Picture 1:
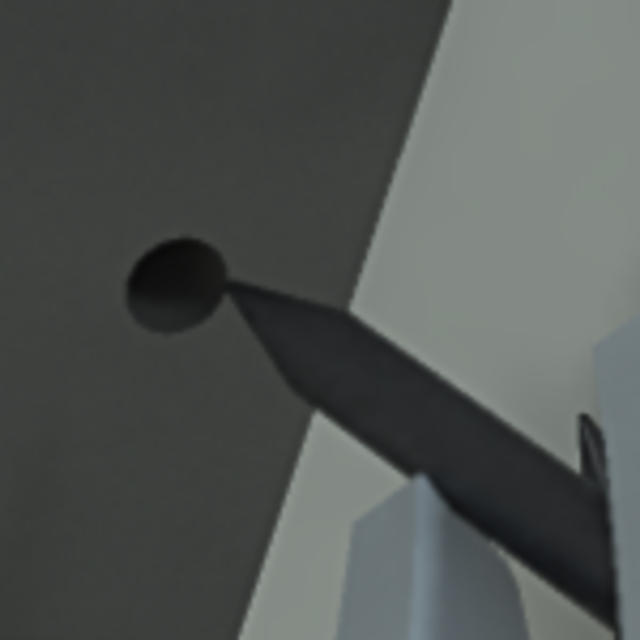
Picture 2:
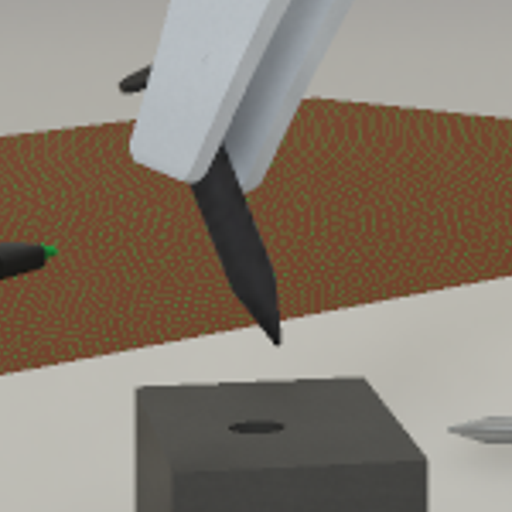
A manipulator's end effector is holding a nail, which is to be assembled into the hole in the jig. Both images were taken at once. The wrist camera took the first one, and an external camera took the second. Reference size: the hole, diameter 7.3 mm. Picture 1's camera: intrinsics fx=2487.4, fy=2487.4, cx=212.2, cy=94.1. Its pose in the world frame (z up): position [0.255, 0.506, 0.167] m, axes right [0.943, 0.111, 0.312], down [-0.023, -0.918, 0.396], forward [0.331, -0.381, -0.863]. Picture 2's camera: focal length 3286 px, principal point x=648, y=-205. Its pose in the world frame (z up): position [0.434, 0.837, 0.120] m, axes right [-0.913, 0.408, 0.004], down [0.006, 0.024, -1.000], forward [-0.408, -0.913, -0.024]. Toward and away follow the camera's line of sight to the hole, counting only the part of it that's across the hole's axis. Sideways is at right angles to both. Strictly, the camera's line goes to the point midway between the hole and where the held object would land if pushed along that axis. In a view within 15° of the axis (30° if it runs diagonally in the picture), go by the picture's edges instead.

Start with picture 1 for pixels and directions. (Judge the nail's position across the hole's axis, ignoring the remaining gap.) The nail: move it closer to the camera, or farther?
Farther
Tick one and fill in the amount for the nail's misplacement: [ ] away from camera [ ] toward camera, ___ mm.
Toward camera, 5.6 mm
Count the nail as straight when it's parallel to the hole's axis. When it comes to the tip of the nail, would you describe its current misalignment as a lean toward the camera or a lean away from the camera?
Toward
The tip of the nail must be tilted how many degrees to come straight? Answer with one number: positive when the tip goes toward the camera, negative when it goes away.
-15°
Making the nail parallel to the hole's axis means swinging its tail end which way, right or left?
left
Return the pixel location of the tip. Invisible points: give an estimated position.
x=230, y=285
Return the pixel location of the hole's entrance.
x=176, y=286
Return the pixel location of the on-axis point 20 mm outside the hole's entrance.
x=276, y=439
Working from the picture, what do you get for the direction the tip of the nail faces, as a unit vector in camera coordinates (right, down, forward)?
[-0.63, -0.41, 0.66]
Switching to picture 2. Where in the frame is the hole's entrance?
x=257, y=427
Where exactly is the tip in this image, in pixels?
x=279, y=345
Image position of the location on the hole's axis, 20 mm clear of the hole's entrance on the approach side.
x=257, y=273
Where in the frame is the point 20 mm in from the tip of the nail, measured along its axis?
x=221, y=202
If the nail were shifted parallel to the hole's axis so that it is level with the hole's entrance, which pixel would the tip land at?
x=278, y=436
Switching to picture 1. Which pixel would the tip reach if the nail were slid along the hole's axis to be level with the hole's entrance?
x=173, y=203
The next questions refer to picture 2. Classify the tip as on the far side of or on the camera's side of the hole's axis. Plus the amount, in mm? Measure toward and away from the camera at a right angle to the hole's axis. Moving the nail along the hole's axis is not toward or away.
camera's side, 5.7 mm
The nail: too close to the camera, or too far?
Too close
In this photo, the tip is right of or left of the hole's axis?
right
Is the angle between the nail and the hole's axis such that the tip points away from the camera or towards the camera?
away
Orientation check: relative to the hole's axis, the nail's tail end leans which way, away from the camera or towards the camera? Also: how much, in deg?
towards, 4°
